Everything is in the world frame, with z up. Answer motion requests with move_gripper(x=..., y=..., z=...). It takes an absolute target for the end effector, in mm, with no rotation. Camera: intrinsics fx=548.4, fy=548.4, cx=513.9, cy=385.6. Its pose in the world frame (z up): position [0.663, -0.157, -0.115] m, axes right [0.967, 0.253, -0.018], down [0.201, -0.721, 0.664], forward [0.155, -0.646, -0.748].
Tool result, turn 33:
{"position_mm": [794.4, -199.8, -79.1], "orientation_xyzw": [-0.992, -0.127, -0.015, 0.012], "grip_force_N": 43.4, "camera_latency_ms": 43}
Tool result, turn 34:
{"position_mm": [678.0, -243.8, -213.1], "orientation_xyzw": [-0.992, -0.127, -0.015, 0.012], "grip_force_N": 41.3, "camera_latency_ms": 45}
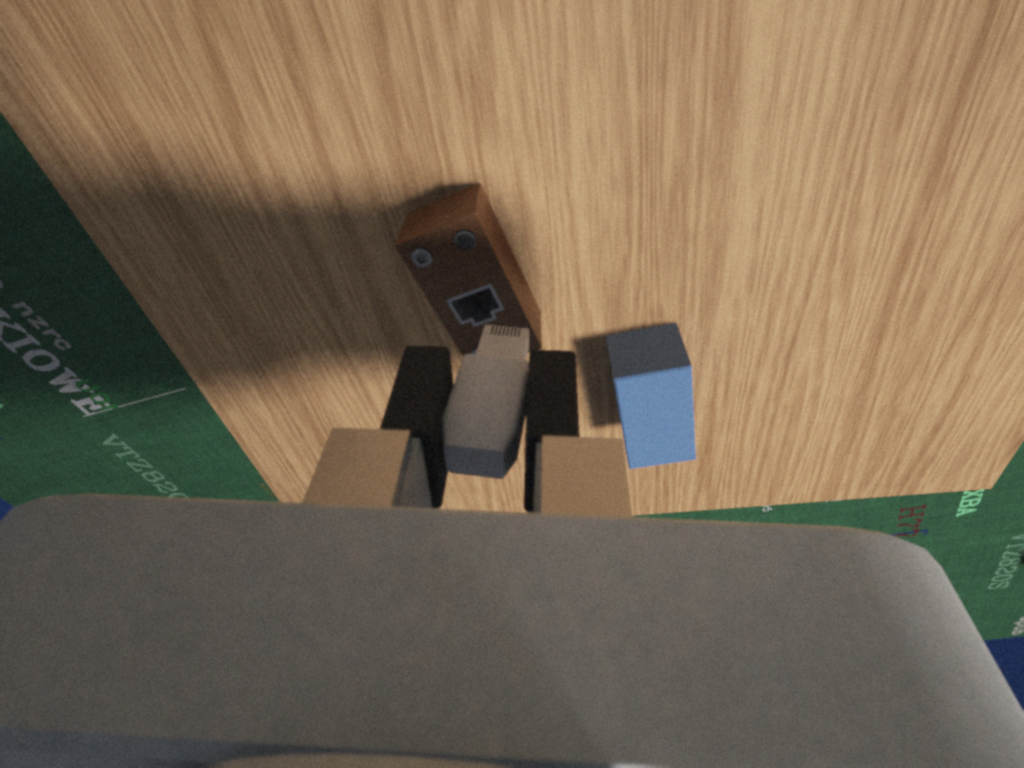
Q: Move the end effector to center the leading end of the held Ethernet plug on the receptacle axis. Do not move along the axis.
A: move_gripper(x=669.1, y=-248.4, z=-213.1)
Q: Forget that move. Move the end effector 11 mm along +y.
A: move_gripper(x=678.0, y=-232.8, z=-213.1)
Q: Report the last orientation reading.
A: [-0.992, -0.127, -0.015, 0.012]
